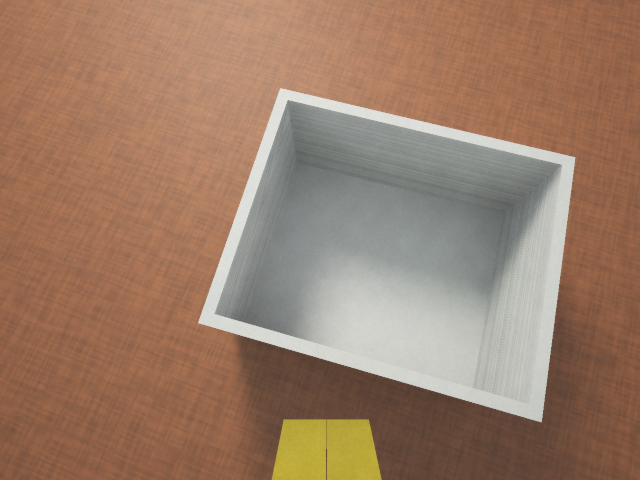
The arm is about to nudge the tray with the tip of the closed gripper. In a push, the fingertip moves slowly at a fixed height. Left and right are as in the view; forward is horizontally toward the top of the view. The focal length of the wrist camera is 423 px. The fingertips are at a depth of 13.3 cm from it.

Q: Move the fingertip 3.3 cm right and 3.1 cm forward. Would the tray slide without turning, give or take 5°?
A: No.
